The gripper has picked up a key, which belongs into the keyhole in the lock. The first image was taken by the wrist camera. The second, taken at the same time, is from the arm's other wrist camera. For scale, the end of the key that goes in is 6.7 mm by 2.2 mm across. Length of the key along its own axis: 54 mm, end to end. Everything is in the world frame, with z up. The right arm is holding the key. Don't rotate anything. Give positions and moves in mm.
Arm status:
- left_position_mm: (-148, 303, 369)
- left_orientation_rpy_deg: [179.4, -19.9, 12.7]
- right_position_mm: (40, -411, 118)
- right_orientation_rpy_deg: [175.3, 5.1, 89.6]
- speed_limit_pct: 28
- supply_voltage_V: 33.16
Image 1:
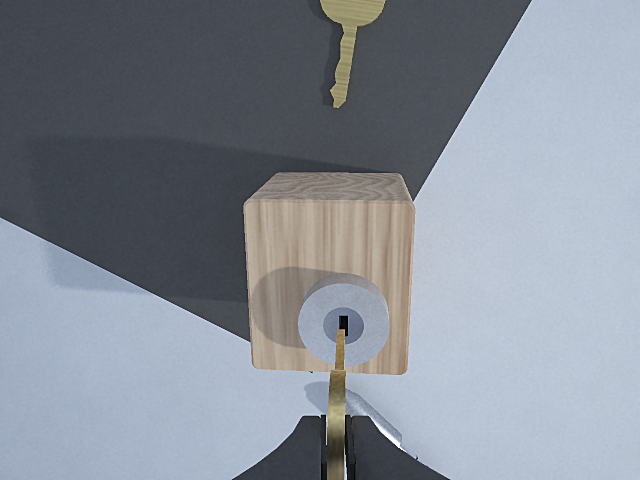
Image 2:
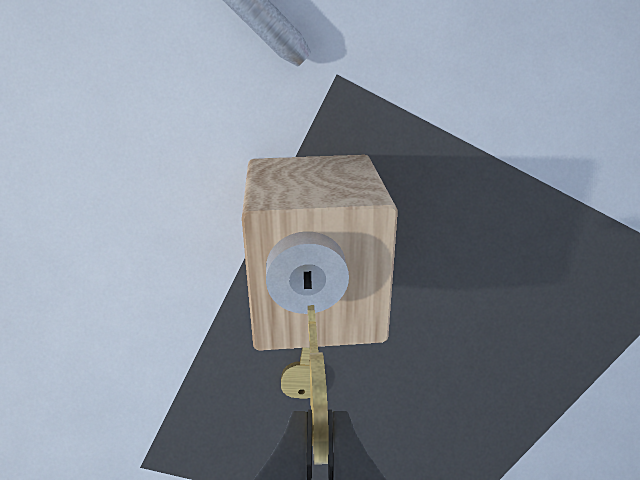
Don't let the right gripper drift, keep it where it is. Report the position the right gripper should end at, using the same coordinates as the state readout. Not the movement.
(40, -411, 118)
